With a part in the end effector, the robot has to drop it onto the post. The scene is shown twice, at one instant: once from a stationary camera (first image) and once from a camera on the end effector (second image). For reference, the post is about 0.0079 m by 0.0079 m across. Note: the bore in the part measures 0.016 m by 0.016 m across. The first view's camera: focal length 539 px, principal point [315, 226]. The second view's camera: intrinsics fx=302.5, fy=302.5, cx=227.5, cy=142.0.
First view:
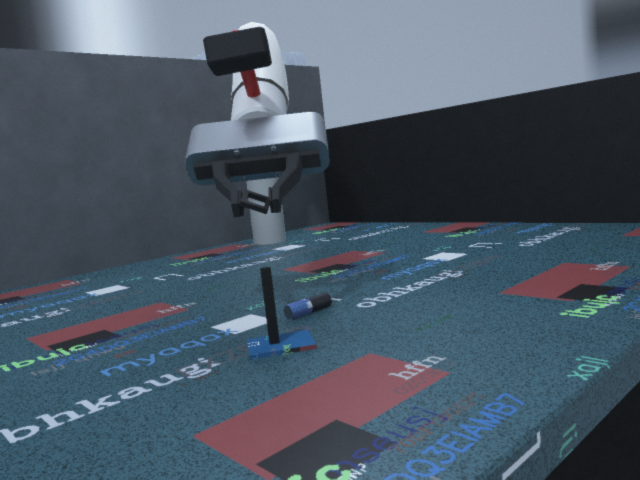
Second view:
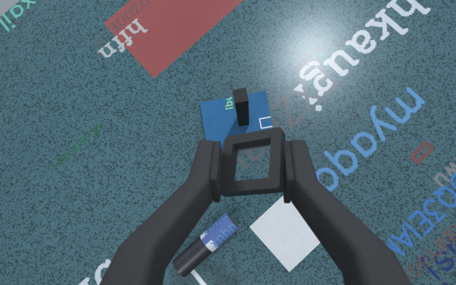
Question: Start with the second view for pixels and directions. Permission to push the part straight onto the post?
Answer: Not yet. Tilt the part's top 25° to the right and 21° toward the bottom of the picture, pivoting on its bottom. Twist it 10° anticlockwise, as seen from its top. Shift the part 6.9 mm to the left and 43.7 mm toward the top of the picture. Then slide it straight on.
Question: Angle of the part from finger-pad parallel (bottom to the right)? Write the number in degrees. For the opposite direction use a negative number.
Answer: 25
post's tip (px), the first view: [265, 268]
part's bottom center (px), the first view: [254, 204]
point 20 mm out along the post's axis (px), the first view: [262, 242]
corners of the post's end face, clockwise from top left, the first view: [260, 268], [270, 266], [270, 268], [260, 269]
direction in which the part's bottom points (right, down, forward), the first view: [-0.33, 0.83, 0.45]
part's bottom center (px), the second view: [254, 165]
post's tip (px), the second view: [240, 95]
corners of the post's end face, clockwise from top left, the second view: [232, 89], [246, 87], [248, 100], [234, 103]
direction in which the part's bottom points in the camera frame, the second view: [0.48, 0.49, 0.73]
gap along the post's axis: 48.2 mm
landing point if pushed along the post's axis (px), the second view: [253, 173]
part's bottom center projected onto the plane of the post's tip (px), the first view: [261, 259]
